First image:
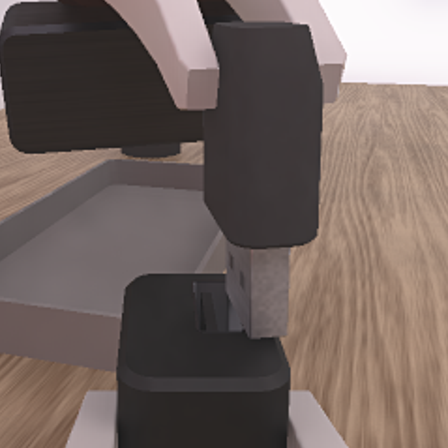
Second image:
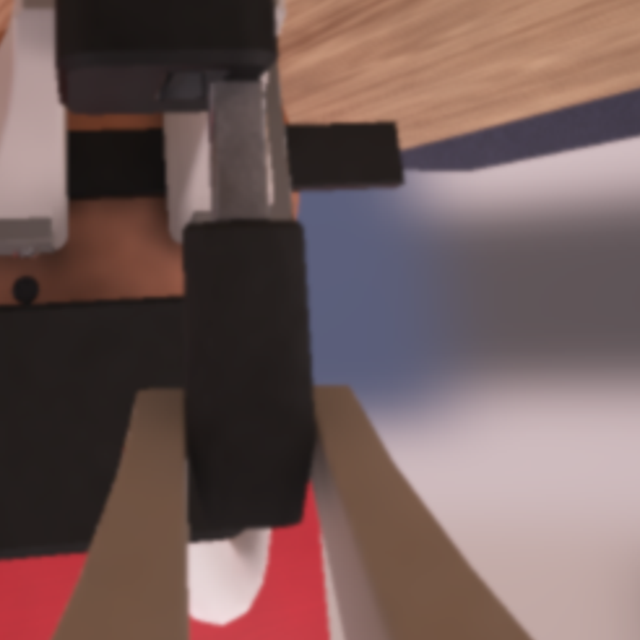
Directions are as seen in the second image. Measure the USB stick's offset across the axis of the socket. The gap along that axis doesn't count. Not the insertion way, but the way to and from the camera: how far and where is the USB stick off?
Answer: 3.1 mm too far from the camera
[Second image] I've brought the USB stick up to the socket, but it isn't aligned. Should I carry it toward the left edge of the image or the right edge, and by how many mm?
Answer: The left edge, 4.0 mm
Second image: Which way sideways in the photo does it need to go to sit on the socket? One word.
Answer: left
